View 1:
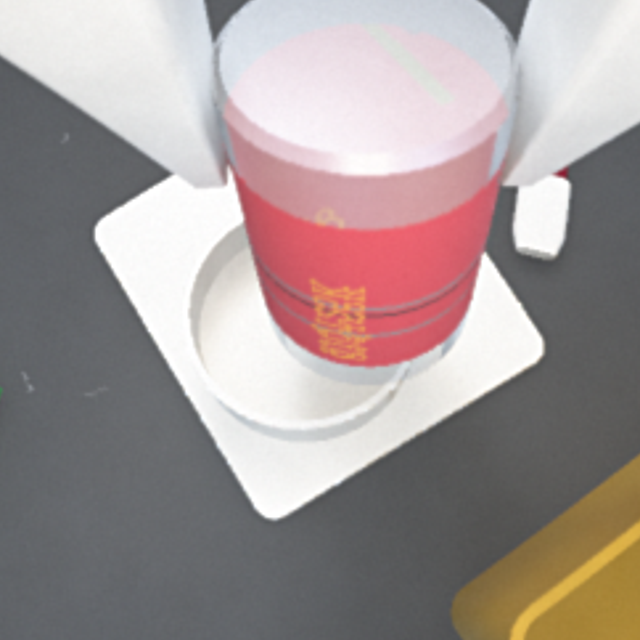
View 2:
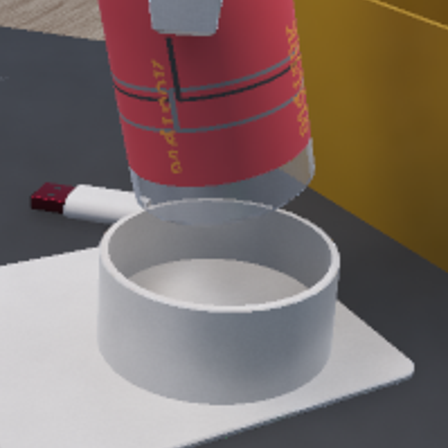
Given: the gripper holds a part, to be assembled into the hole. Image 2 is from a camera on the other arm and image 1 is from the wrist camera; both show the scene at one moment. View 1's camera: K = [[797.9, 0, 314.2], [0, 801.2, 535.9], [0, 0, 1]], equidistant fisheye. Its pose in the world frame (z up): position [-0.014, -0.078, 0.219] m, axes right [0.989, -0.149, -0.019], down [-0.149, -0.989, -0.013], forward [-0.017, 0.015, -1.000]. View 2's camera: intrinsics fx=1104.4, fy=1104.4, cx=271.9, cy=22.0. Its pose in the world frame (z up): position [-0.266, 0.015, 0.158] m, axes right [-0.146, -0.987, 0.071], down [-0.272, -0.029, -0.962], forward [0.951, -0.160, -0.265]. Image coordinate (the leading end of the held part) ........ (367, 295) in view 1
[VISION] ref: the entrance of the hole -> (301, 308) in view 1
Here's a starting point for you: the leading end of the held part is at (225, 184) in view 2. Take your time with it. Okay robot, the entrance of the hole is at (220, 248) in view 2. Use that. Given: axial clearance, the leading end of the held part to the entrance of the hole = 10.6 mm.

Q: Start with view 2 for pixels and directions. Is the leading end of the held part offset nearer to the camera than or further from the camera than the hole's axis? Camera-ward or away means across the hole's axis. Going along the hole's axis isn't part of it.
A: further
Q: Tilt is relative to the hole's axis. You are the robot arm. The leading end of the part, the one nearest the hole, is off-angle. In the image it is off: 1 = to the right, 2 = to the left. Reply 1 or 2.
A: 1
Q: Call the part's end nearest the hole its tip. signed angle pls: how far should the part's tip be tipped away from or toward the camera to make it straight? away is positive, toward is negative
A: -2°
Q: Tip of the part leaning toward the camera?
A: No
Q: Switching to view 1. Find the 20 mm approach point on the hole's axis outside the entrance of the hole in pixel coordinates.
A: (298, 282)
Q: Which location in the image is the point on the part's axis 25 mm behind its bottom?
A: (367, 237)
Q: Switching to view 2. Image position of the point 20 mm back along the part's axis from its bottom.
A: (214, 115)
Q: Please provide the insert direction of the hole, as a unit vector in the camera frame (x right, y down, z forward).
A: [-0.07, 0.96, 0.26]
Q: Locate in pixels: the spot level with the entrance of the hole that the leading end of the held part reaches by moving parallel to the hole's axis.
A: (223, 220)
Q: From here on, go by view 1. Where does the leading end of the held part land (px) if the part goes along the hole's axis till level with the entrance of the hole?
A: (365, 308)
